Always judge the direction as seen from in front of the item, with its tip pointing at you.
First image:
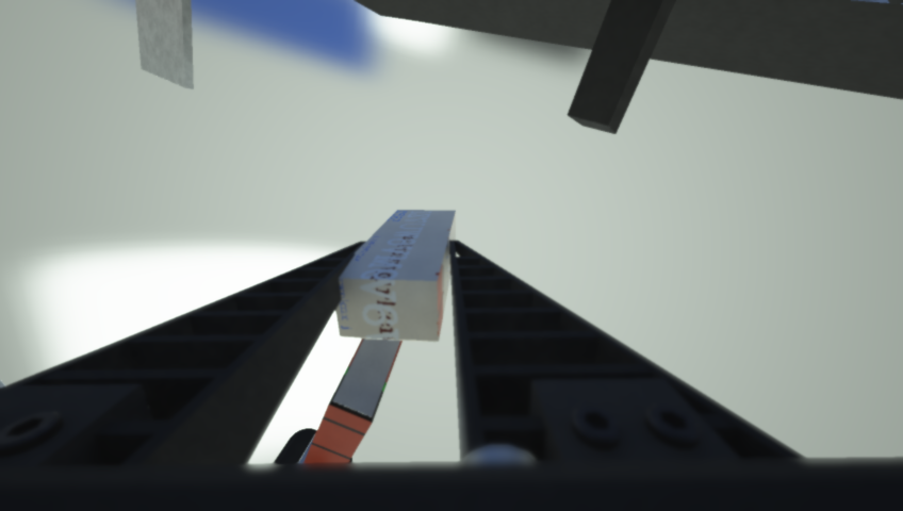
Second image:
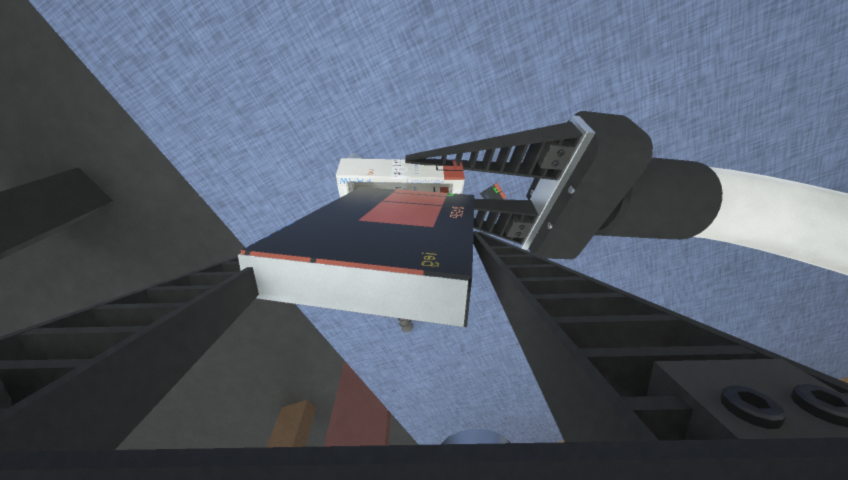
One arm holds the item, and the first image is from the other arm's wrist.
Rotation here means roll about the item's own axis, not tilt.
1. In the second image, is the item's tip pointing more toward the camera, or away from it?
Away

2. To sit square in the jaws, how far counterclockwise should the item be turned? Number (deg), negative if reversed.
-4

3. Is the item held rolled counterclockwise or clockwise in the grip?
Counterclockwise
